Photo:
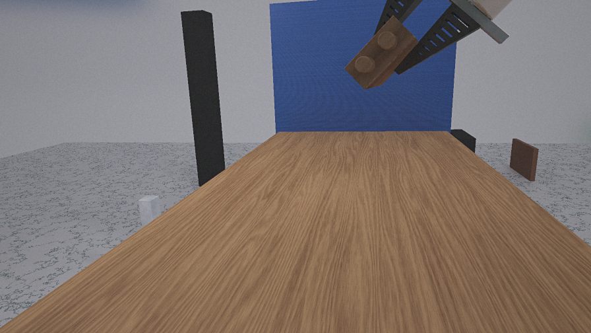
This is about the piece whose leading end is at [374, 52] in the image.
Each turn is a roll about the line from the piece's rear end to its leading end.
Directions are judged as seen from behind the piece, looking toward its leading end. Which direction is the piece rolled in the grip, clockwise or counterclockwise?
counterclockwise
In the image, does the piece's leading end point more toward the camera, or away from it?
toward
